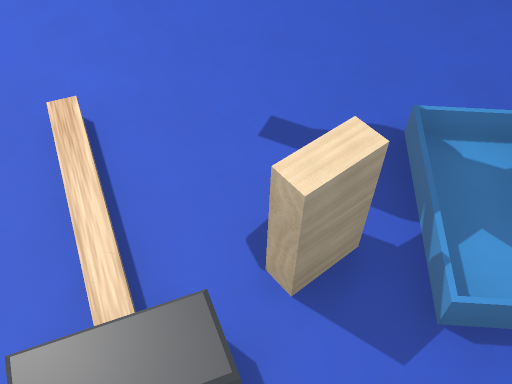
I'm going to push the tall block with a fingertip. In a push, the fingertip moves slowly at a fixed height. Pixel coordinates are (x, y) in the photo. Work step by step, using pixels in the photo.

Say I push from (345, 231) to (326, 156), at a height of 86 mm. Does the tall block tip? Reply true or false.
Center of mass: (321, 212)
The push is 86 mm up, and the edge of the base is 14 mm past the center of mass.
Tipping takes table friction over about 0.2, and most tables have more.
Answer: true
